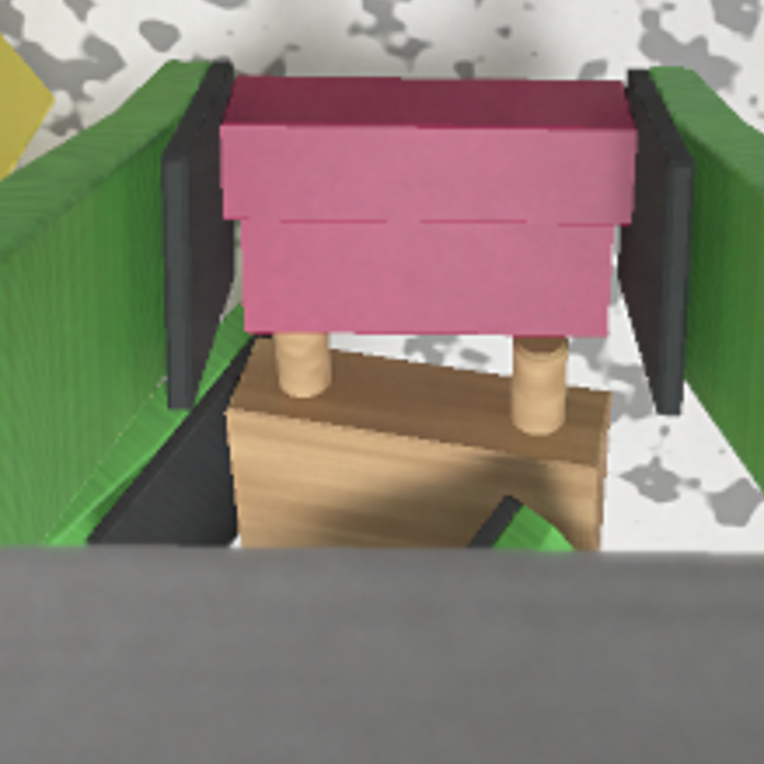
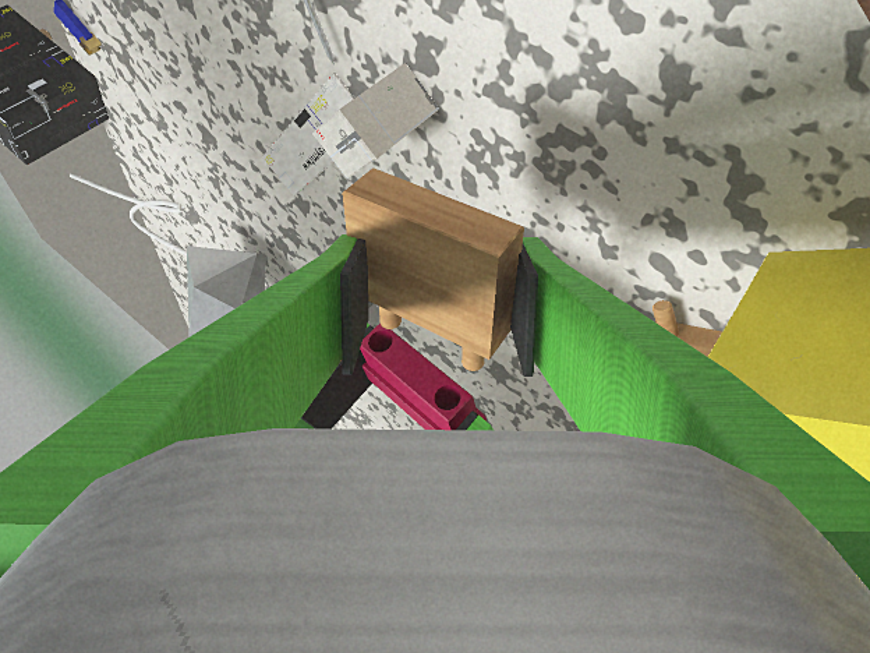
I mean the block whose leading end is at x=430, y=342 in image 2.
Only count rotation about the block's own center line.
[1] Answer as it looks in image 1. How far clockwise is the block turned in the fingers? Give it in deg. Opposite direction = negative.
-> -32

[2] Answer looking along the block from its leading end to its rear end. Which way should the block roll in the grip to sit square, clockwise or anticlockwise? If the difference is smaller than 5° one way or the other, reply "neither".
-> Clockwise

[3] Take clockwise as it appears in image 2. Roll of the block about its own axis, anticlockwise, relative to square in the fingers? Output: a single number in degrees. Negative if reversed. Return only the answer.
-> -32

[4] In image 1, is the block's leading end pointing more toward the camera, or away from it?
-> Toward

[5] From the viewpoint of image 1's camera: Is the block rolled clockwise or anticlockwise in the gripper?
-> Anticlockwise
